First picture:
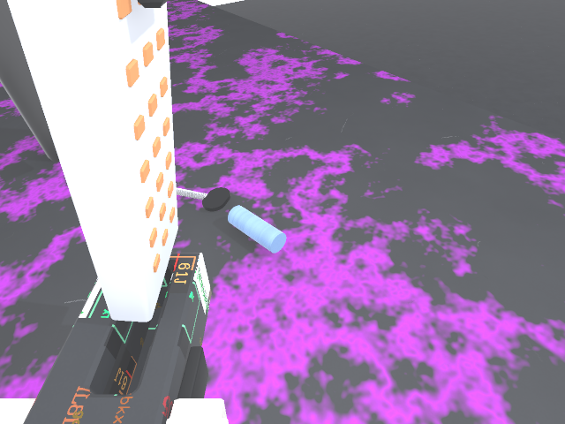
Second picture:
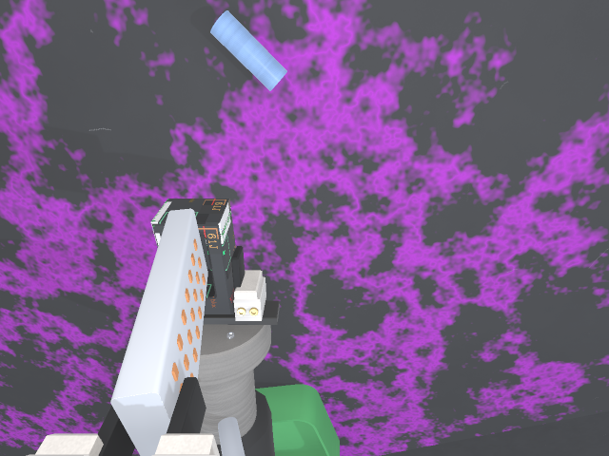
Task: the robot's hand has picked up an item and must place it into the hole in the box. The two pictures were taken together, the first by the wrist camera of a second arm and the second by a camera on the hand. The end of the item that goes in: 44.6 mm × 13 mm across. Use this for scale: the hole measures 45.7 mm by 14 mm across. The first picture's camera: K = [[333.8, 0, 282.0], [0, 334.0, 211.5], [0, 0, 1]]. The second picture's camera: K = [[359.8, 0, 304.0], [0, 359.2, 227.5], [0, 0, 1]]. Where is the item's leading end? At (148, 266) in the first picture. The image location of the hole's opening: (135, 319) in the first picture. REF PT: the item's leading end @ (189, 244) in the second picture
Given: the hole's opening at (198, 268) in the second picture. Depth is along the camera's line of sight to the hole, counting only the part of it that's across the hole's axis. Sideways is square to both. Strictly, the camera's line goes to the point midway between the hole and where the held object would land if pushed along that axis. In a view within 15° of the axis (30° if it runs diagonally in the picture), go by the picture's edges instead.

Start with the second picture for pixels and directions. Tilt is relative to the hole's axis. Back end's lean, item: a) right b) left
a
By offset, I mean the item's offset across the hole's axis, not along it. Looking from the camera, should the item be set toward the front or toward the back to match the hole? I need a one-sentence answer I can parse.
It should be set toward the back.
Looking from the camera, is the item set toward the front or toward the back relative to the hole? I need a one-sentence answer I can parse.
It is set toward the front.
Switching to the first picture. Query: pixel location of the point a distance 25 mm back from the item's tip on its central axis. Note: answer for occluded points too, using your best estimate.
(141, 218)
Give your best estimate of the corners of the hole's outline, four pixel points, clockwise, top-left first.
(137, 266), (173, 266), (133, 392), (84, 392)
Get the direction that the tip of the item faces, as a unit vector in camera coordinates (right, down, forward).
[-0.17, 0.73, 0.67]
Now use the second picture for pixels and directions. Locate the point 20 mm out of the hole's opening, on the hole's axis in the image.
(188, 292)
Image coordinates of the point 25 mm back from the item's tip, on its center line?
(184, 274)
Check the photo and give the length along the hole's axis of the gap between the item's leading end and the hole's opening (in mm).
3.9
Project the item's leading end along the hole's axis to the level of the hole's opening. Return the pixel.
(191, 240)
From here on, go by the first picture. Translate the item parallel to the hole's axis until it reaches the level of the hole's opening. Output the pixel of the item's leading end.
(151, 272)
